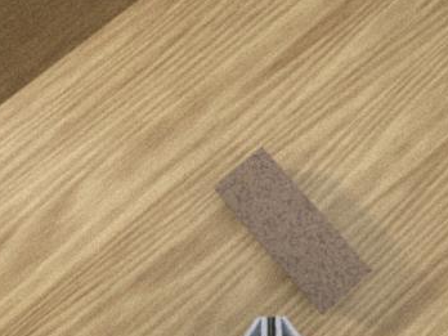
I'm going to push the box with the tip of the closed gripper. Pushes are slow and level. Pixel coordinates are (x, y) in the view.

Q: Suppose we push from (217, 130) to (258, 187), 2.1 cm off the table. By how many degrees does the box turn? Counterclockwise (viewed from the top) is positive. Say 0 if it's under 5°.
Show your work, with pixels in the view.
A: In the view, it goes mostly down.
The center of mass is at (289, 230).
The push's line passes through the center of mass.
Pushing down, through the center of mass, slides it with almost no turn.
Answer: 0
